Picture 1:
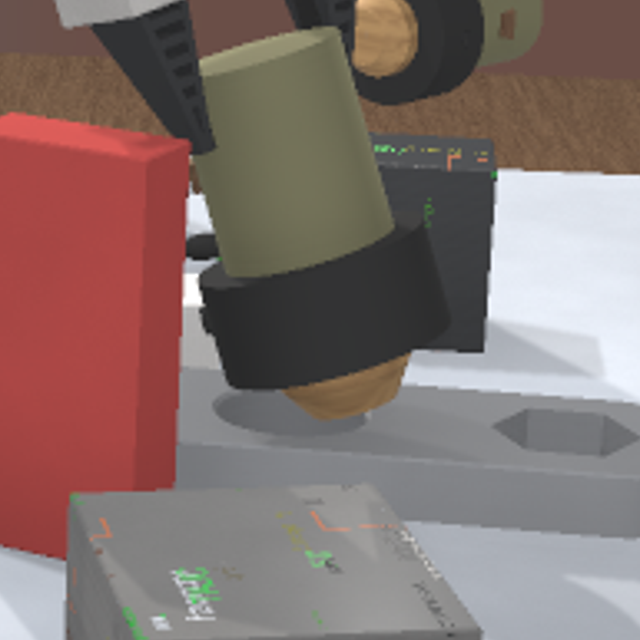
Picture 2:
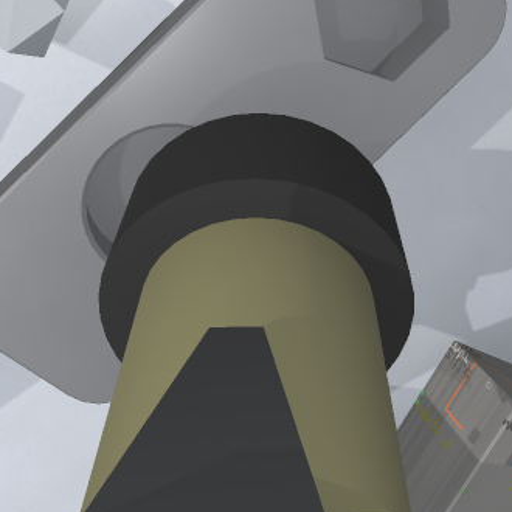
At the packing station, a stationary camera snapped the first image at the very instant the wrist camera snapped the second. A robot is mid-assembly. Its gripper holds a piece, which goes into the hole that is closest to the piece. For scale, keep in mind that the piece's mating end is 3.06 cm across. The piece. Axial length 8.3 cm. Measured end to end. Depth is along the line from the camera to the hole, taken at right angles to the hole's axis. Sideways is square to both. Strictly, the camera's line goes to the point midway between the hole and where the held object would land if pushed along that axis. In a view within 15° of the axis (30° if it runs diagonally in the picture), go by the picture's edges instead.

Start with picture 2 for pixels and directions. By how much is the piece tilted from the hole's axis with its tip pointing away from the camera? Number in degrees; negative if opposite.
-3
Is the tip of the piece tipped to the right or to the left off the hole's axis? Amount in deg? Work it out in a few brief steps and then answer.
Tip at [263, 203]
30 mm back along its center line: [259, 289]
If it were straight, that would be at [307, 259]
The difference has a component of 55.8 px to the left
At about 5.69 px/mm, that's 55.8 / 5.69 = 9.8 mm
Its rear end leans asin(9.8 / 30) = 19° that way, so its tip points to the right
=> right, 19°
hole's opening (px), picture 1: [291, 409]
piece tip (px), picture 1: [354, 403]
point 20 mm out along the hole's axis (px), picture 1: [296, 327]
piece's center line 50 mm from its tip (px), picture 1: [294, 195]
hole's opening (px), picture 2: [171, 208]
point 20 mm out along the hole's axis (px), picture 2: [186, 243]
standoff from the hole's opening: 6.5 mm
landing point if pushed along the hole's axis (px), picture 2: [256, 193]
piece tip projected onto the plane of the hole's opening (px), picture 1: [353, 430]
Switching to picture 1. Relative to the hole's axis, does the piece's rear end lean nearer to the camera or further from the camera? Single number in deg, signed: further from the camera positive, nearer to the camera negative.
4
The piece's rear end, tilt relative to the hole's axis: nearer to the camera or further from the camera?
further
